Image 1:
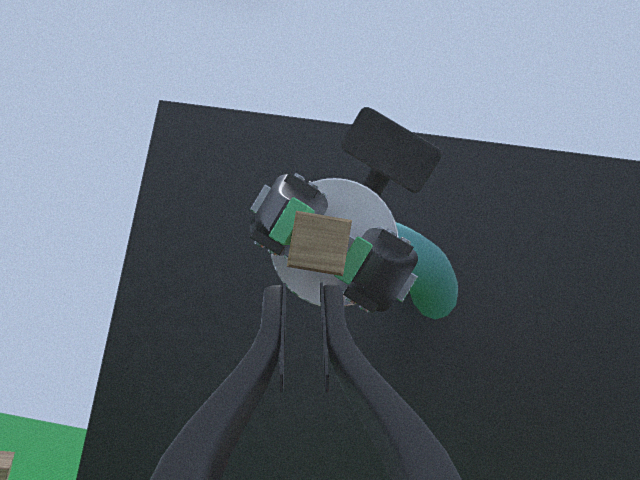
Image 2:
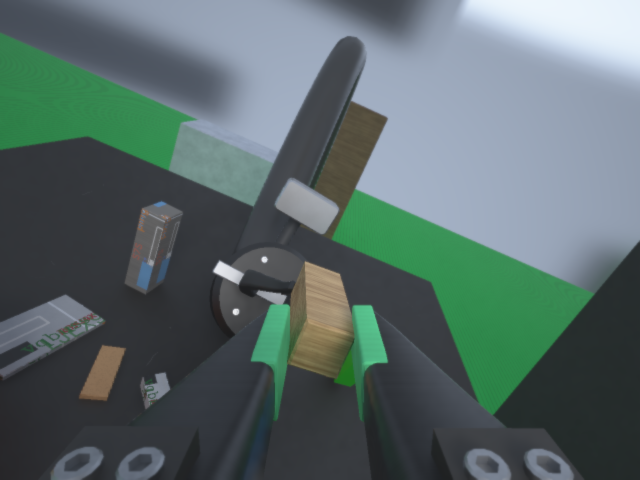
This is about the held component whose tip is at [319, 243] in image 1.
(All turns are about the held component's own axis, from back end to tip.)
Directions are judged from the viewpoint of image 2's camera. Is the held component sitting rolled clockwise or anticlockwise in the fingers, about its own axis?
Clockwise
